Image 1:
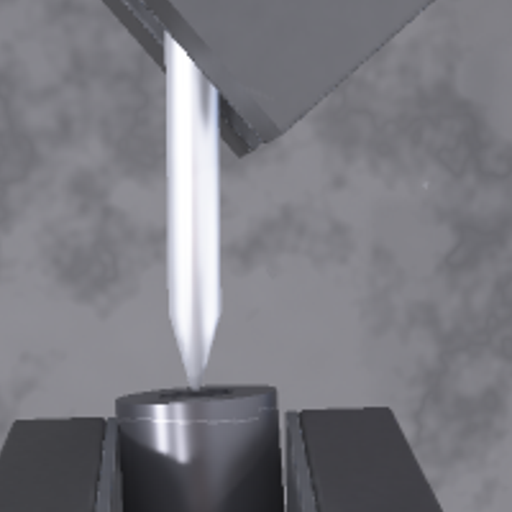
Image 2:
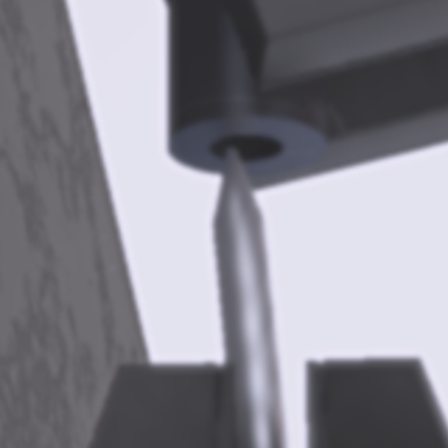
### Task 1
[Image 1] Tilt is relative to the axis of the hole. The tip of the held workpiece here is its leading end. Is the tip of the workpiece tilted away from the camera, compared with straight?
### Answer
Yes
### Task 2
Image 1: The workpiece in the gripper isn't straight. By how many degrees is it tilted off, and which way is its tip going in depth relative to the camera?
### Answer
4°, tip away from the camera
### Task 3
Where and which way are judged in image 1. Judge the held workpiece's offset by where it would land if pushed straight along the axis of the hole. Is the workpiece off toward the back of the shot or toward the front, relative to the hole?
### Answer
Toward the back
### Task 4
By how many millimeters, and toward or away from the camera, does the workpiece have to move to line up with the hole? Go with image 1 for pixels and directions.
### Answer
1.3 mm toward the camera.
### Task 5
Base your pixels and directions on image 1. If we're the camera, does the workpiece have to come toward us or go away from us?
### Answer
toward us
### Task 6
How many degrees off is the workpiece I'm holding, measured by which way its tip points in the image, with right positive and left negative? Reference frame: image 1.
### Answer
-3°
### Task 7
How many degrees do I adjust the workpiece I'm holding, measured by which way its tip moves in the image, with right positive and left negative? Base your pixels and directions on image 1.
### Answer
3°
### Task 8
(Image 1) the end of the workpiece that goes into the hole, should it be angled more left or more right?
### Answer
right
